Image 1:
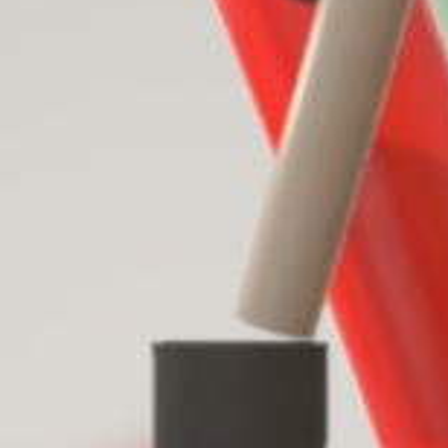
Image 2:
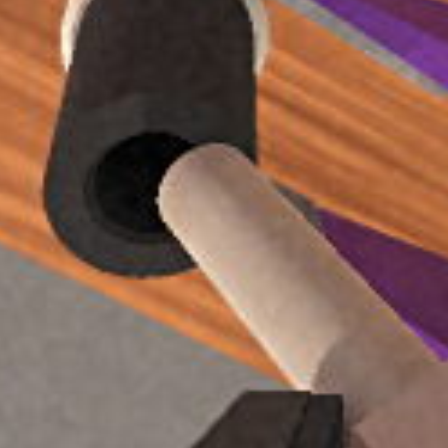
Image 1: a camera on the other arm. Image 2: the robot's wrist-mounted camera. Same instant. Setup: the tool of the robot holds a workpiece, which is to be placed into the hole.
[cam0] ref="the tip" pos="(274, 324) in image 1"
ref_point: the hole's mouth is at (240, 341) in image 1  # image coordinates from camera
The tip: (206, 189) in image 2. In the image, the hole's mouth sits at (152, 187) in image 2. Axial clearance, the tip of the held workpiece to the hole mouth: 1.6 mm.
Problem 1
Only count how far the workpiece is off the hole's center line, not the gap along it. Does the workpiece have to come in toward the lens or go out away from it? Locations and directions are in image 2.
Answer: out
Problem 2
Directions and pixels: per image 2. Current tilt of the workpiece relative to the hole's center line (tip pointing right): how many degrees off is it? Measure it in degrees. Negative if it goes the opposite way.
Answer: -21
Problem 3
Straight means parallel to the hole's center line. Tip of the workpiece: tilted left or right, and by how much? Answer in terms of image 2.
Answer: Left by 21°
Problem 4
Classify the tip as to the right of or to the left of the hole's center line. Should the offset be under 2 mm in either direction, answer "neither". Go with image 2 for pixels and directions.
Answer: Right
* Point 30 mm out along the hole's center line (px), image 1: (238, 42)
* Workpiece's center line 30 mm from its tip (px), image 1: (362, 15)
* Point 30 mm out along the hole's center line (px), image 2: (130, 413)
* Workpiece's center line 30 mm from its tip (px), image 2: (366, 373)
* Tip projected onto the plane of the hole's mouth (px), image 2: (206, 179)
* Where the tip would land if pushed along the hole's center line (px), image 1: (274, 341)
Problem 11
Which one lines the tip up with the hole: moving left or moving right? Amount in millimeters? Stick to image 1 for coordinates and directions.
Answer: Left, 3.2 mm
